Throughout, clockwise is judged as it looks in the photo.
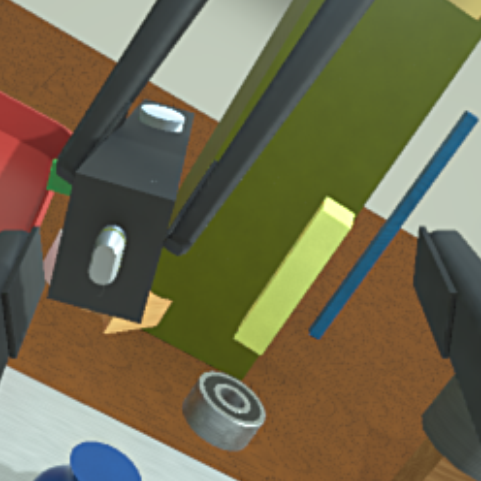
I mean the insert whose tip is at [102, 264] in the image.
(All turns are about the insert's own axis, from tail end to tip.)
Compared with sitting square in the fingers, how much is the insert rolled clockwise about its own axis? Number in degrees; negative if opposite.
-16
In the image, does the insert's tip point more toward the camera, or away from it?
toward
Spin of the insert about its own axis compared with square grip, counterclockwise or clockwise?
counterclockwise
